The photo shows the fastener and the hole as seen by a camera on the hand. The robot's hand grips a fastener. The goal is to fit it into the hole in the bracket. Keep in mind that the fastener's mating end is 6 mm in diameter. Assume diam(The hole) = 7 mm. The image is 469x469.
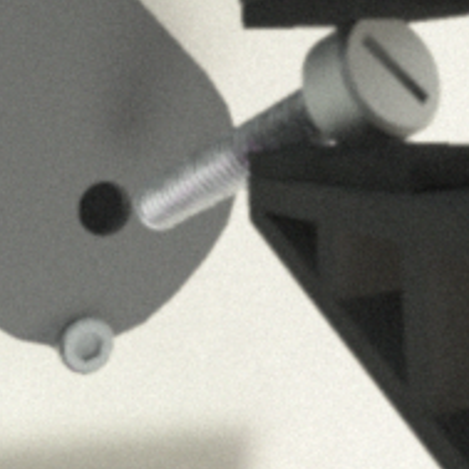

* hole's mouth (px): (104,208)
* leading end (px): (156,205)
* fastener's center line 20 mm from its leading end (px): (250,152)
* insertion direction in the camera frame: [-0.54, 0.03, 0.84]
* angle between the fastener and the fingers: 21 degrees
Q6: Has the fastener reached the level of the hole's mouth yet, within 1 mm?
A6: no
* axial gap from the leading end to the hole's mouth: 14.1 mm
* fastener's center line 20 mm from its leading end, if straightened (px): (233,220)
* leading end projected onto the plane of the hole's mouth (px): (114,197)
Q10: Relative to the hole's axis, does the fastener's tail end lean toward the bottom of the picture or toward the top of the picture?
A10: up
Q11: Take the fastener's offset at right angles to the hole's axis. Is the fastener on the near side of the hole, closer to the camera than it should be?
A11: No
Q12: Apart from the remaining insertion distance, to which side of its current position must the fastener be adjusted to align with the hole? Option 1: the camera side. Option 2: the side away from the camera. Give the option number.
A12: 1
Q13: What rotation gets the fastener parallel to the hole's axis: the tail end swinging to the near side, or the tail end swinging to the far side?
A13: near side
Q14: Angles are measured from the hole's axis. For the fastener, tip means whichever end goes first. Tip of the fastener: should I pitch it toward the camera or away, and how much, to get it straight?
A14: Away, 3°
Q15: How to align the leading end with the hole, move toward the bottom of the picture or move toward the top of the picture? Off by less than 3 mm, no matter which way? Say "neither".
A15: neither
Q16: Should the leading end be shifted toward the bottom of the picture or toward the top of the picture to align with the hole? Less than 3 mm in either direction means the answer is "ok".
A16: ok
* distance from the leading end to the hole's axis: 1.8 mm
